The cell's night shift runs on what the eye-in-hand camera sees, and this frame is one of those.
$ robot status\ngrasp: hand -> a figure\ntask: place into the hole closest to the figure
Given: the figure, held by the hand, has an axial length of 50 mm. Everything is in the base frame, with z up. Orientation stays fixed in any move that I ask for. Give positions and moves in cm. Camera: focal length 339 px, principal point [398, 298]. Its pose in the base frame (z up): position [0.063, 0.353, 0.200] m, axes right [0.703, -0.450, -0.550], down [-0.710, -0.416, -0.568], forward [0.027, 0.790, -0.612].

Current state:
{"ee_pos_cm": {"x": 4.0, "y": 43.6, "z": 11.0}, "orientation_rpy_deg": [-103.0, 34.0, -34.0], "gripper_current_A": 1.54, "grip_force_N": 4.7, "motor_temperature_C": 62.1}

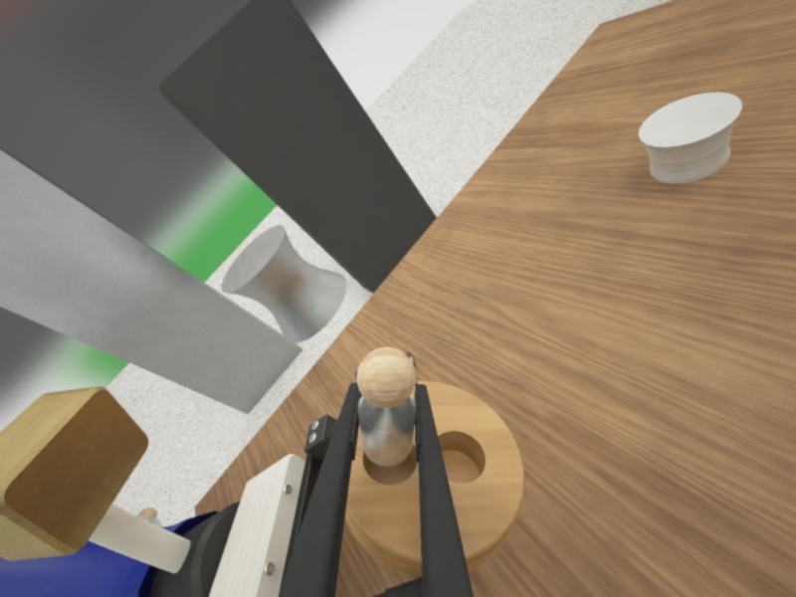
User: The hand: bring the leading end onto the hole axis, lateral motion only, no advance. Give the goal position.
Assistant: {"x": 4.0, "y": 43.4, "z": 11.0}
